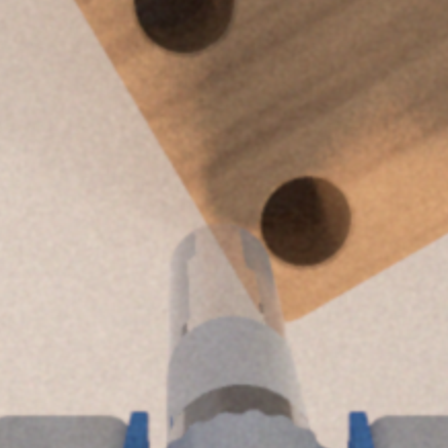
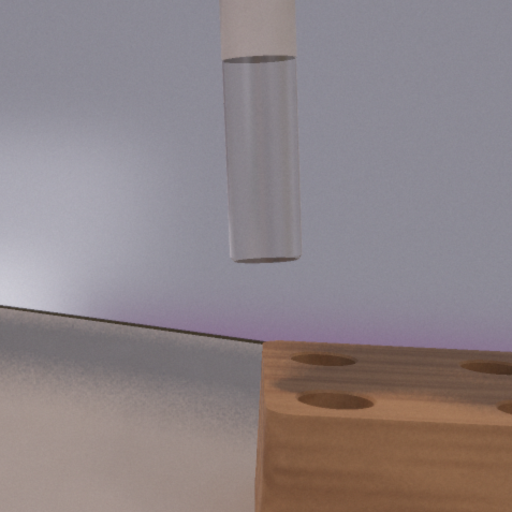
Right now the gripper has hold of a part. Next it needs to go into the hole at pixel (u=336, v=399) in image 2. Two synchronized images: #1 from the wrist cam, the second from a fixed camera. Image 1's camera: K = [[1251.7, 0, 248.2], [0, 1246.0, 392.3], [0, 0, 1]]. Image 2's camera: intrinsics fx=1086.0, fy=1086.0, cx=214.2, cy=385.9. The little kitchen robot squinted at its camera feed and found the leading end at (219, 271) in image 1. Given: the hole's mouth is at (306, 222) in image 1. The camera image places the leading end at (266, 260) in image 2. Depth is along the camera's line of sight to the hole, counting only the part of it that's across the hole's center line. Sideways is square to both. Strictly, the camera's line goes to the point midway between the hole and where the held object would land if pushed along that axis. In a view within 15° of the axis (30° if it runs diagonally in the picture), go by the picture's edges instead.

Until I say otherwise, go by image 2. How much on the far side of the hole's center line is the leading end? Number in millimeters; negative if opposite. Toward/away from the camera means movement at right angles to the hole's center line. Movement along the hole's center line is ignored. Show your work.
Image 2: leading end at (266, 260), hole at (336, 399)
Image 1: leading end at (219, 271), hole at (306, 222)
Let g be the gap along the axis, d the offset away from image 2's camera, and s the offset to the right in image 2
s ≈ -16.3 mm
In image 2 it looks 28.1 mm out along the axis: 0.97 g + 0.23 d + 0.01 s = 28.1
In image 1 it looks -2.1 mm out along the axis: 0.32 g - 0.93 d + 0.18 s = -2.1
Solving: g = 27.1 mm, d = 8.4 mm
So: 8.4
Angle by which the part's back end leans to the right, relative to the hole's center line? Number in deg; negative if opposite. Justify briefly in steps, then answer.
Leading end at (266, 260)
50 mm back along its center line: (257, 11)
If it were straight, that would be at (280, 10)
The difference has a component of 22.8 px to the left
At about 4.98 px/mm, that's 22.8 / 4.98 = 4.6 mm
Its back end leans asin(4.6 / 50) = 5° that way, so its leading end points to the right
So: -5
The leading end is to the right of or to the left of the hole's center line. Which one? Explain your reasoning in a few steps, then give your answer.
Leading end at (266, 260), hole at (336, 399)
Gap along the axis ≈ 27.1 mm
Pushed straight in, it lands at (259, 385)
Its miss has a component of 77.3 px to the left
Scale that way ≈ 4.73 px/mm
Offset = 77.3 / 4.73 = 16.3 mm
So: Left
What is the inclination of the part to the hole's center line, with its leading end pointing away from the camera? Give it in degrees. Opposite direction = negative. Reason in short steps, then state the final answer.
Leading end at (266, 260)
50 mm back along its center line: (257, 11)
If it were straight, that would be at (280, 10)
The difference has a component of 0.8 px further from the camera
At about 0.58 px/mm, that's 0.8 / 0.58 = 1.4 mm
Its back end leans asin(1.4 / 50) = 2° that way, so its leading end points nearer to the camera
So: -2
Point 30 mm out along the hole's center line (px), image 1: (345, 274)
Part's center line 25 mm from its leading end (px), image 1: (226, 330)
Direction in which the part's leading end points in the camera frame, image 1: [-0.06, -0.40, 0.92]
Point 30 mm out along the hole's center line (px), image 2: (346, 254)
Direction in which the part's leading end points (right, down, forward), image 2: [0.04, 0.98, 0.20]
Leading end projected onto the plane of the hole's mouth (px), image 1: (199, 224)
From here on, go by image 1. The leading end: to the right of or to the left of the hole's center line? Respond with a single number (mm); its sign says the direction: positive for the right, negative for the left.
-15.7
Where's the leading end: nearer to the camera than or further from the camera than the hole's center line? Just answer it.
Nearer
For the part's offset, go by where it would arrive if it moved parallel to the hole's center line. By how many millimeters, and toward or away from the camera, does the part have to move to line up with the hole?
9.5 mm away from the camera.
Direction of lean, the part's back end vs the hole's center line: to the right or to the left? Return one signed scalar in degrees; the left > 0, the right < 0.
5
